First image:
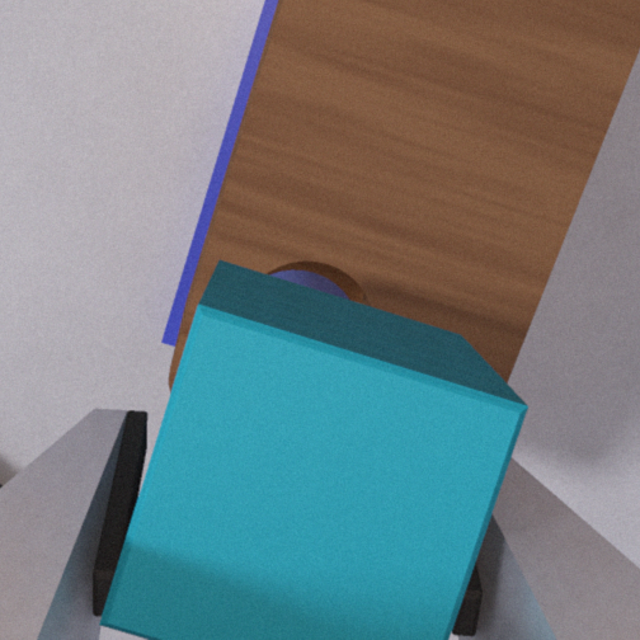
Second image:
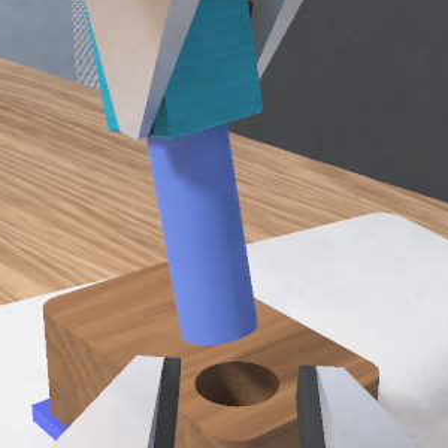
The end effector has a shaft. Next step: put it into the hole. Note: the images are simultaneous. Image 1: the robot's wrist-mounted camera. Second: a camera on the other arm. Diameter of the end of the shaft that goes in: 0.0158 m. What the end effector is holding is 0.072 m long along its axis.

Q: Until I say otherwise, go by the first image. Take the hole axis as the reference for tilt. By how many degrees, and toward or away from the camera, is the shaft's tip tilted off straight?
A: 11 degrees, away from the camera.
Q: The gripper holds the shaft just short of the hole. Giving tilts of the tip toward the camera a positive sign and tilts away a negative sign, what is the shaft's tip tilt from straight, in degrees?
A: -11°
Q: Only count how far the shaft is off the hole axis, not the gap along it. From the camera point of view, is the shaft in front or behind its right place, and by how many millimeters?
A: In front, 3 mm
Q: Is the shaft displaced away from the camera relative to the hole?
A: No
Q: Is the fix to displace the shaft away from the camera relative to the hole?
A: Yes
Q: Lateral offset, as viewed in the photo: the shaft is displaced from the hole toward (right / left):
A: Left
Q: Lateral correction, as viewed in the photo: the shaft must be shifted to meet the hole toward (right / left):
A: Right
